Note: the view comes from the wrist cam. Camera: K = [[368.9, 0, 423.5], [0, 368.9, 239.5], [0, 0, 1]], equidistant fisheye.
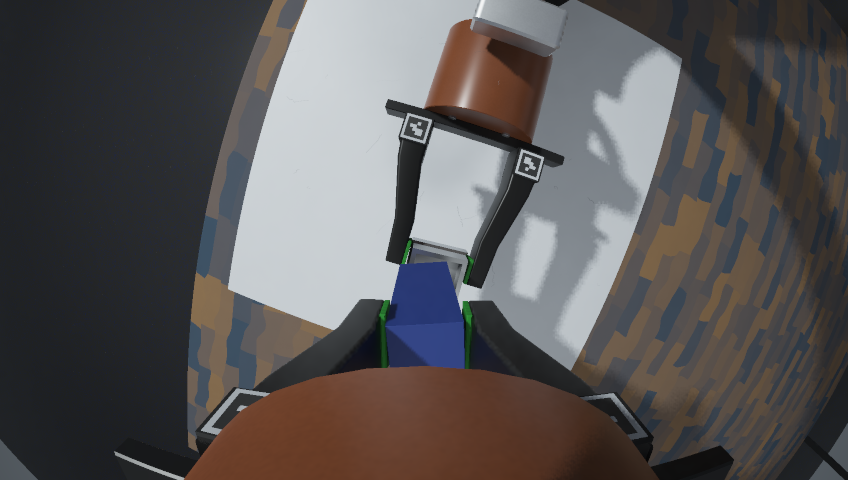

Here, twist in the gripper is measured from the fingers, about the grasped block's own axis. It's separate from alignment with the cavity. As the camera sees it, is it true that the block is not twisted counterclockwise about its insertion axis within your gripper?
No

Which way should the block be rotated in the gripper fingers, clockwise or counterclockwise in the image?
Clockwise

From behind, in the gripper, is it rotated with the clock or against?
against

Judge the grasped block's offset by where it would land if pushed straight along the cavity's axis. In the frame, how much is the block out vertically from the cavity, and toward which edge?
1.0 mm, toward the top edge

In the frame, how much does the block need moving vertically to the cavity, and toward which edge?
1.0 mm, toward the bottom edge

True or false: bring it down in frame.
True

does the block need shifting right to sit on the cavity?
yes

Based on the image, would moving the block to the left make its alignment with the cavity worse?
Yes

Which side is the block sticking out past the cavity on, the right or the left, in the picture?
left

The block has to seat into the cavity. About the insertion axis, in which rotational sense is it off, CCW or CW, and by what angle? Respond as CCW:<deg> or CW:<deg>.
CCW:17
